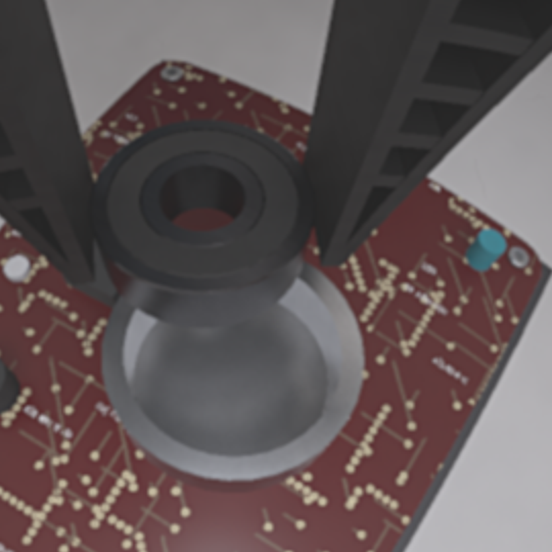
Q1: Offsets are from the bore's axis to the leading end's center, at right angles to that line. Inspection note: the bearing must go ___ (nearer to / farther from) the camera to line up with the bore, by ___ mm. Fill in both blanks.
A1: Nearer to, 18 mm

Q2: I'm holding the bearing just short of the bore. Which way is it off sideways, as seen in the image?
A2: Left.
